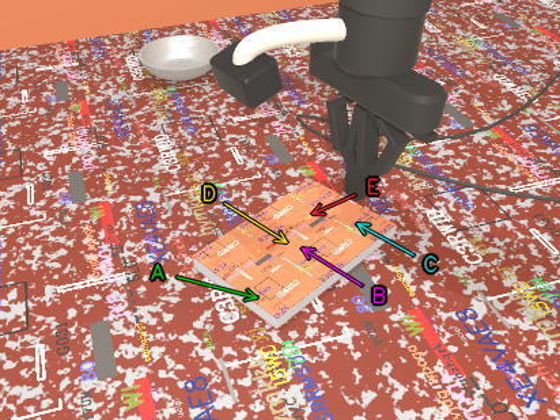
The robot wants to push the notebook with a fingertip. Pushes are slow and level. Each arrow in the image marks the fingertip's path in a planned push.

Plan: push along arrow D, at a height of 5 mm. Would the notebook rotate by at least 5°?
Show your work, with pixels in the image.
The push goes from [224, 203] to [286, 242].
In the image, it goes mostly right.
The center of mass is at [295, 245].
The push's line passes through the center of mass.
Pushing right, through the center of mass, slides it with almost no turn.
Answer: No
